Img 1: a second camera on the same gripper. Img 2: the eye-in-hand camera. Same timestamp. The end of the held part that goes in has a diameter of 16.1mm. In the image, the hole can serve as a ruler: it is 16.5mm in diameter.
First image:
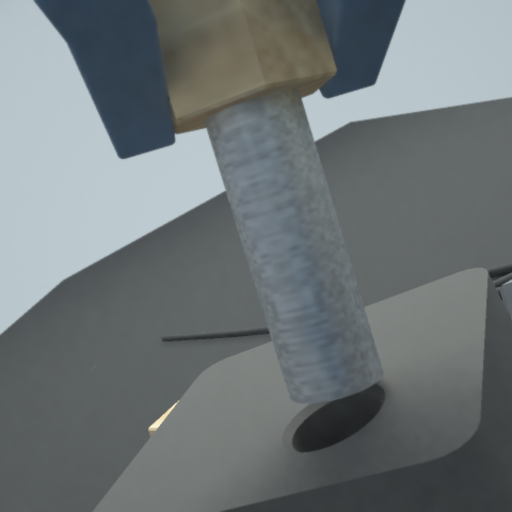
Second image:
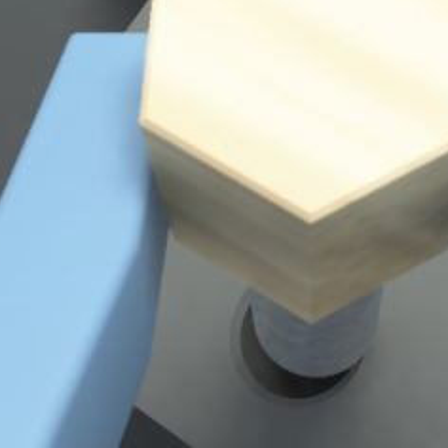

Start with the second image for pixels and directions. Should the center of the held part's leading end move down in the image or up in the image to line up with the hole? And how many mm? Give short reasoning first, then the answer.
Tip at [315, 313], hole at [297, 332]
Gap along the axis ≈ 3.9 mm
Pushed straight in, it lands at [321, 320]
Its miss has a component of 11.4 px up in the image
Scale that way ≈ 7.68 px/mm
Offset = 11.4 / 7.68 = 1.5 mm
=> 1.5 mm down
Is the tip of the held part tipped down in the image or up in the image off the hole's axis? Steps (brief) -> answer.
Tip at [315, 313]
50 mm back along its center line: [315, 161]
If it were straight, that would be at [203, 194]
The difference has a component of 29.9 px up in the image
At about 10.18 px/mm, that's 29.9 / 10.18 = 2.9 mm
Its tail end leans asin(2.9 / 50) = 3° that way, so its tip points down in the image
=> Down
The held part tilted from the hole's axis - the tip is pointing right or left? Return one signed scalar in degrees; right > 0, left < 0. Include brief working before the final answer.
Tip at [315, 313]
50 mm back along its center line: [315, 161]
If it were straight, that would be at [203, 194]
The difference has a component of 108.3 px right
At about 10.32 px/mm, that's 108.3 / 10.32 = 10.5 mm
Its tail end leans asin(10.5 / 50) = 12° that way, so its tip points left
=> -12
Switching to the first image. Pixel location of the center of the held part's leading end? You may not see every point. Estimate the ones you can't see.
[336, 383]
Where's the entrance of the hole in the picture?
[332, 415]
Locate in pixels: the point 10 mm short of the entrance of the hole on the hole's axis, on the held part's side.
[304, 365]
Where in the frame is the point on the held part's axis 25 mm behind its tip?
[292, 240]
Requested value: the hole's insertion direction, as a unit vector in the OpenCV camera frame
[0.48, 0.86, 0.15]
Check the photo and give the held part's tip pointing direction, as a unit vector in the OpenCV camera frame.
[0.30, 0.95, 0.06]
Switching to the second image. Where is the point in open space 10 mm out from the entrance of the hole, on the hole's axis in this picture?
[279, 315]
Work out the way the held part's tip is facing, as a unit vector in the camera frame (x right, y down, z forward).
[0.01, 0.52, 0.86]
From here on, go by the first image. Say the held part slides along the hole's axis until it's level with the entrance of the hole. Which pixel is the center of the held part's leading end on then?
[346, 403]
